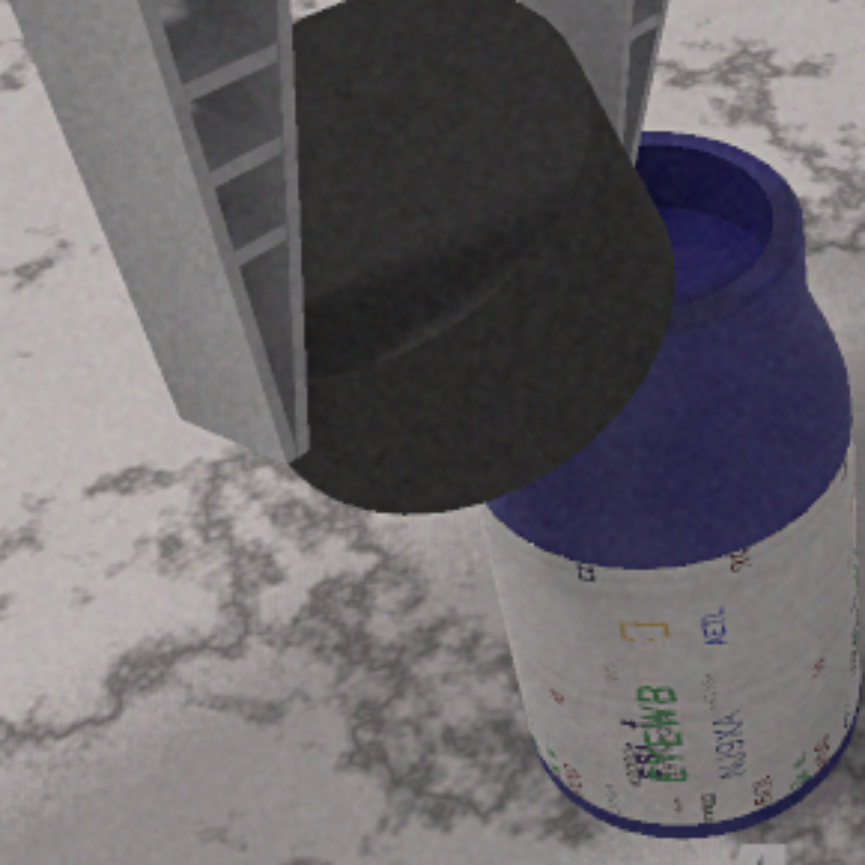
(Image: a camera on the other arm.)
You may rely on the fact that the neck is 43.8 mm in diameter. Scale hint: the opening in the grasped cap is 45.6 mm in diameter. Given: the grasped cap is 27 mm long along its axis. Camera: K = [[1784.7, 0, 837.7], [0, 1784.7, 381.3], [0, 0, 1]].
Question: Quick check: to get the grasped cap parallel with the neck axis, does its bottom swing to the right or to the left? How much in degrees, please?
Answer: 15° left
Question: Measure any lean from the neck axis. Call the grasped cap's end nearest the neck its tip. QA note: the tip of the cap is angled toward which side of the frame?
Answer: Right
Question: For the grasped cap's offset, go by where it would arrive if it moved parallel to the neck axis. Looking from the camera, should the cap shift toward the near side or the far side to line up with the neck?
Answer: Far side
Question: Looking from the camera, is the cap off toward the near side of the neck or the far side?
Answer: Near side
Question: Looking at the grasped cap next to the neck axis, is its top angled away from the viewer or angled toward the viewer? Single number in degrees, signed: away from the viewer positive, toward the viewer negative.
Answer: -12
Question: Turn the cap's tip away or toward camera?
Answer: toward
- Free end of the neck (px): [634, 225]
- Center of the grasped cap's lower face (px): [464, 319]
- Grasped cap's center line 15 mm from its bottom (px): [407, 241]
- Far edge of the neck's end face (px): [613, 134]
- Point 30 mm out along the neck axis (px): [607, 22]
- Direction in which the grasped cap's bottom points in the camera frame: [0.24, 0.52, 0.82]
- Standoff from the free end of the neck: 9.2 mm
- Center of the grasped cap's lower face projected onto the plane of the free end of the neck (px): [478, 379]
